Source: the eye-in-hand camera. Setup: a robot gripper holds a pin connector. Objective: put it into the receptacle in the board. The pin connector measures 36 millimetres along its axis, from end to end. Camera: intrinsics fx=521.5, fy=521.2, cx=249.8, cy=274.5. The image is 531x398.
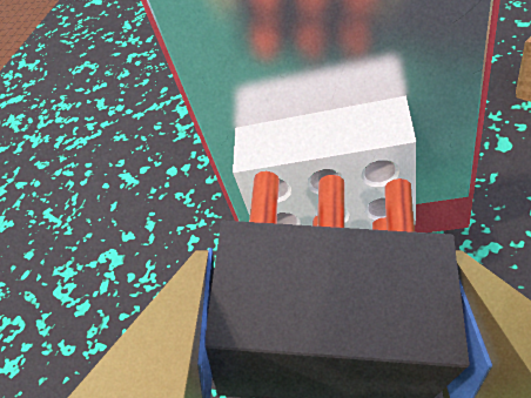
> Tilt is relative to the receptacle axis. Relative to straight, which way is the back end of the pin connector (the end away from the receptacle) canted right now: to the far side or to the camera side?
Far side

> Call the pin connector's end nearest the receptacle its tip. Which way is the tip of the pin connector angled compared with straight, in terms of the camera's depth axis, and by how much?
Toward the camera, 5°

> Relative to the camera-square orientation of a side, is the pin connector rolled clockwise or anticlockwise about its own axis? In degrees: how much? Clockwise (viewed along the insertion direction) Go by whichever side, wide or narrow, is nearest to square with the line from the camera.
6 degrees clockwise

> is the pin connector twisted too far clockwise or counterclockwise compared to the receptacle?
clockwise

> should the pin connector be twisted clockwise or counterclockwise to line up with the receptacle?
counterclockwise

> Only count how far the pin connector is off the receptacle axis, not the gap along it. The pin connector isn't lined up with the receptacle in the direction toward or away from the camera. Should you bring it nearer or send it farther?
Farther

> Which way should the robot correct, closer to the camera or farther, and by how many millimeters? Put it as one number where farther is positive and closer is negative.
+15 mm

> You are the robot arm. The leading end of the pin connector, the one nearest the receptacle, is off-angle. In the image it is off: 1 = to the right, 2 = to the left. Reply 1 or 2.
1

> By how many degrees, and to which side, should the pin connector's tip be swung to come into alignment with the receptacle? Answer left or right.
4 degrees, left

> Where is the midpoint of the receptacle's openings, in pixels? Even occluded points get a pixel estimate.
[329, 200]

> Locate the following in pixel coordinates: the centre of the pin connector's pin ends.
[328, 202]

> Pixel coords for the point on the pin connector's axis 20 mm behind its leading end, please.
[326, 294]

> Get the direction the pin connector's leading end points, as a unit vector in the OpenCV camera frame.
[0.08, -0.87, 0.48]

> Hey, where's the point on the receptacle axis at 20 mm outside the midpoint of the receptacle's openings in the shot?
[334, 270]

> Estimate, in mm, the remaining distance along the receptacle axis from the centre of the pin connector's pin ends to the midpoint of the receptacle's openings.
15 mm

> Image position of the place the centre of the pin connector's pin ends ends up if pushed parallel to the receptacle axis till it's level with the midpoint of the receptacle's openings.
[324, 150]

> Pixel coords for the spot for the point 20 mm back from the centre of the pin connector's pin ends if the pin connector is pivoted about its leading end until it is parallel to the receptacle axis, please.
[334, 289]
